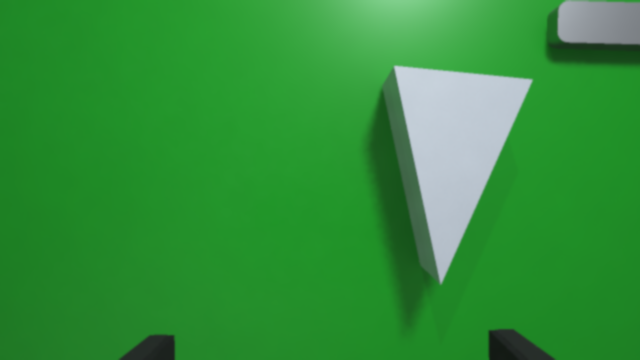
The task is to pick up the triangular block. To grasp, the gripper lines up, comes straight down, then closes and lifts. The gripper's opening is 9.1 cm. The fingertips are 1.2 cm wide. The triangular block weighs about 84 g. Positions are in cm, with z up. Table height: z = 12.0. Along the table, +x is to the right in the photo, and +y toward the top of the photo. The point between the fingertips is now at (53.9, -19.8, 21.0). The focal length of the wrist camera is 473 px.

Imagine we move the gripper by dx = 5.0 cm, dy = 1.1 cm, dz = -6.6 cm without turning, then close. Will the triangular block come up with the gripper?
Yes

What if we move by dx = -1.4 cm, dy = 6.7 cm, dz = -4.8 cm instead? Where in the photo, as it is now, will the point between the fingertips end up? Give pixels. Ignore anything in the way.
(295, 136)

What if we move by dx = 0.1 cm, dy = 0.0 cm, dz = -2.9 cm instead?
(333, 322)
